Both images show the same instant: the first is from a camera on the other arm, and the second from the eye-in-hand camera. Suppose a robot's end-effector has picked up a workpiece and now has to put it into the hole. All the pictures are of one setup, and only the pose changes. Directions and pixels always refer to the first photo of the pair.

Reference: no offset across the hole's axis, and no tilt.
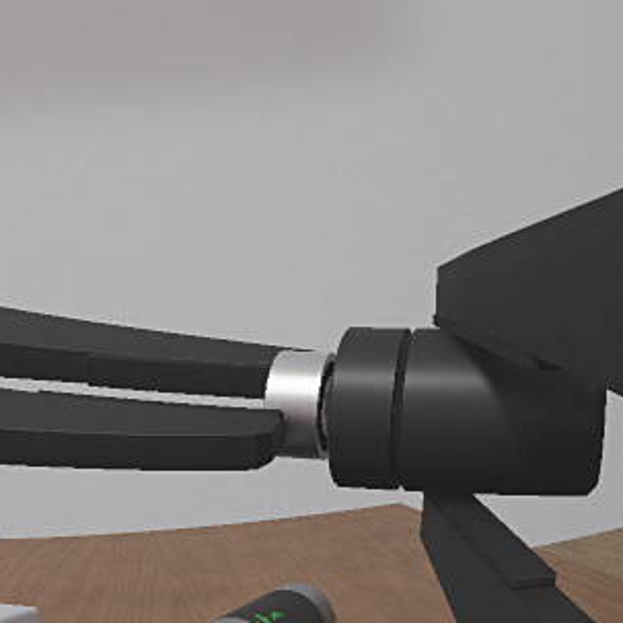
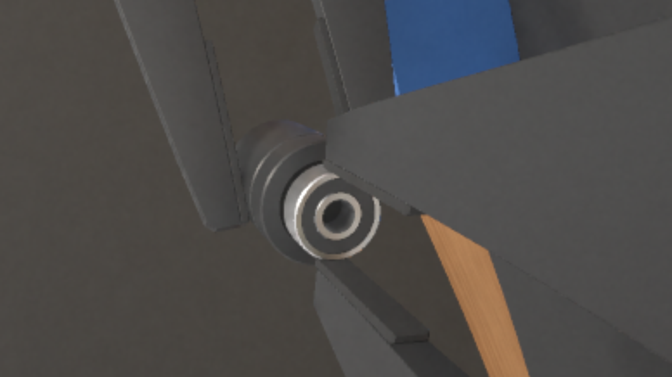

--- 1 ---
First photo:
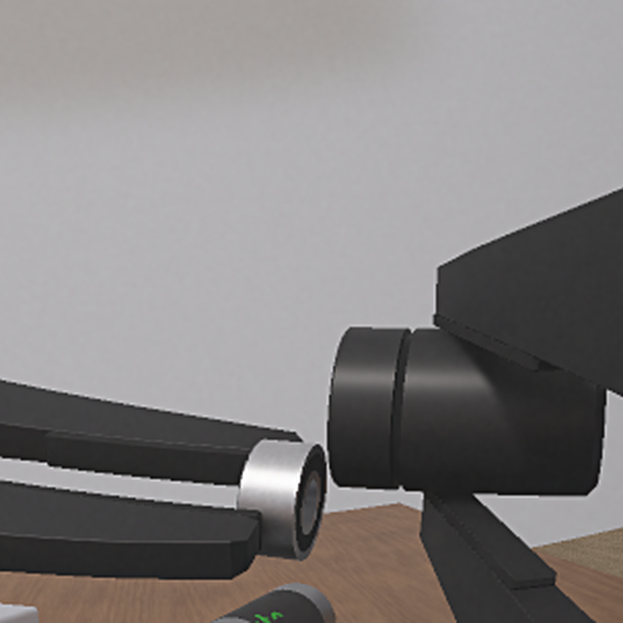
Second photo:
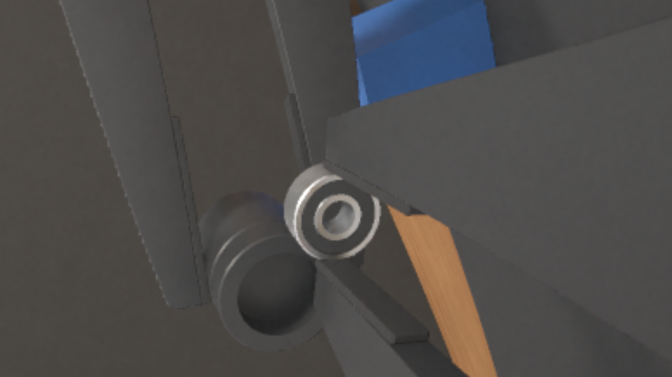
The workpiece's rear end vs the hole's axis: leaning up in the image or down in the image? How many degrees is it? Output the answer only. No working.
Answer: Up, 1.0°
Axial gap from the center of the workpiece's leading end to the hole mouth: 1 mm

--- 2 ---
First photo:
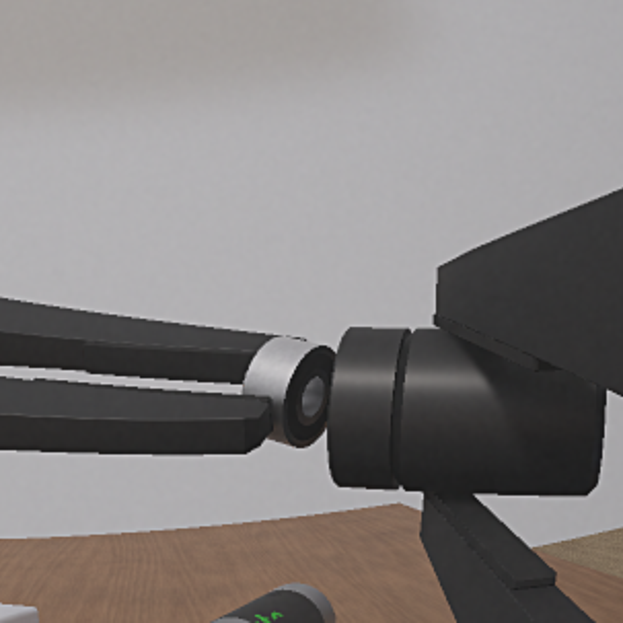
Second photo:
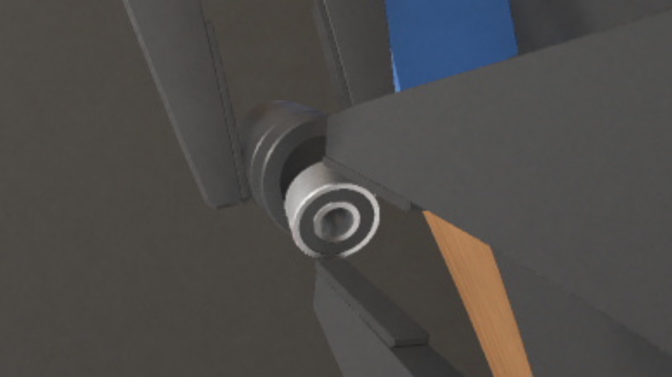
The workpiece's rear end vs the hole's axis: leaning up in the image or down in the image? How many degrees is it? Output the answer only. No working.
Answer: Up, 10.1°
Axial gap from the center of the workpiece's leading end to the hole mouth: 6 mm

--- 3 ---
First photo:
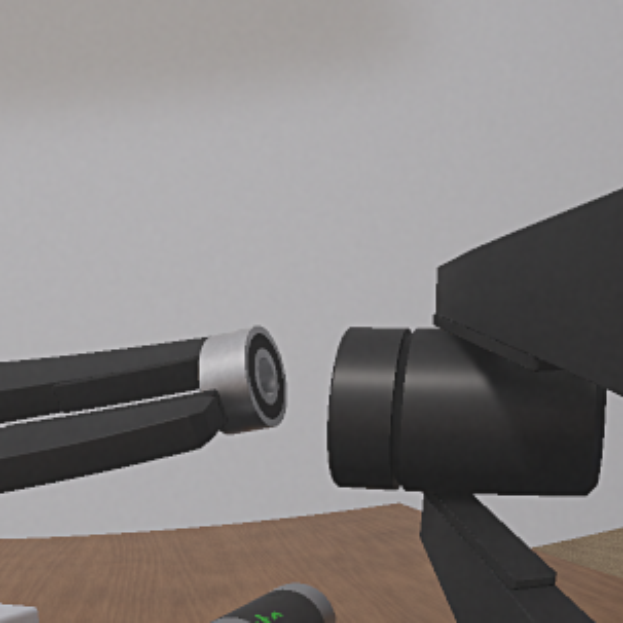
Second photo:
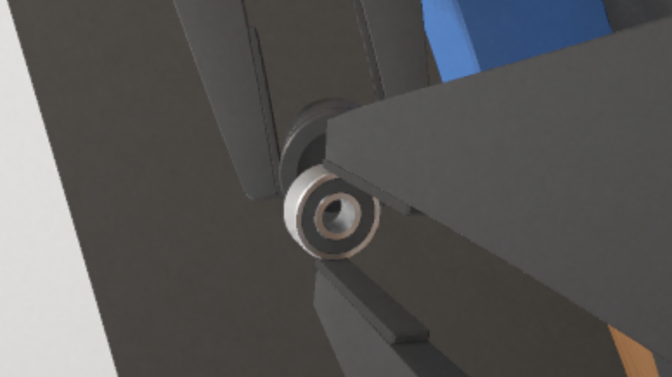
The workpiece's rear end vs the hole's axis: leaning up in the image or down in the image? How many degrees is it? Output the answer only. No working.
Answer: Down, 13.5°
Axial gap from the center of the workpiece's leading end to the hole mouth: 14 mm

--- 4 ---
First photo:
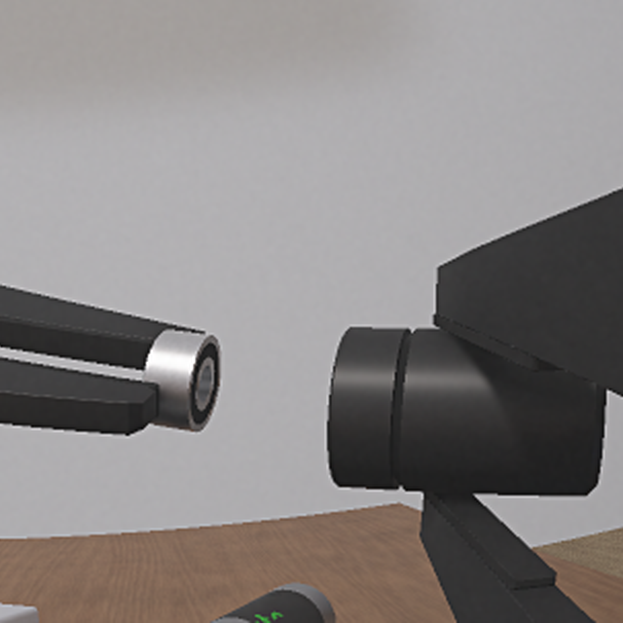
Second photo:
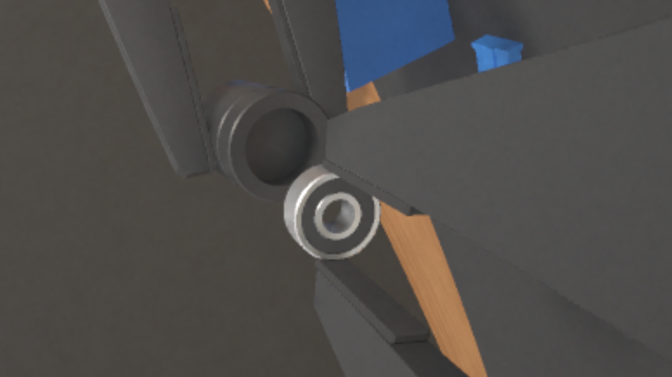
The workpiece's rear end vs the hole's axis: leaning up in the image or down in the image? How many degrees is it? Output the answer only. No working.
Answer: Up, 4.2°
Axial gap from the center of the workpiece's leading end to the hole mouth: 25 mm

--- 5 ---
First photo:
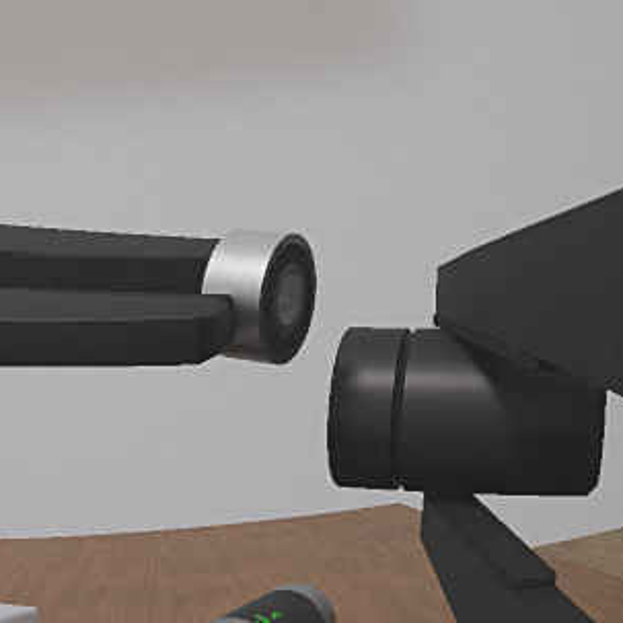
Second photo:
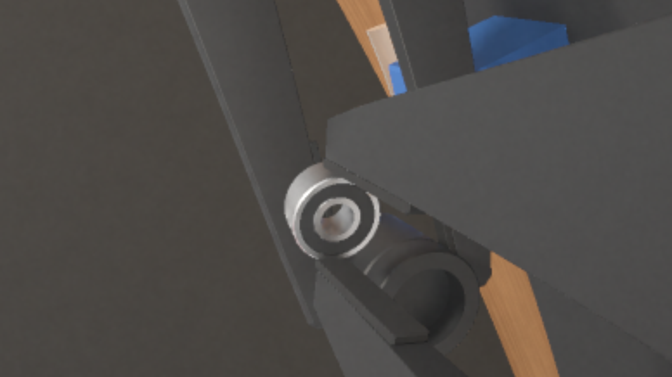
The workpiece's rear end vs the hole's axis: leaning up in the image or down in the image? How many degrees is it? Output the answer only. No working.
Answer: Up, 5.5°
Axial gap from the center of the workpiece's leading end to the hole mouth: 2 mm
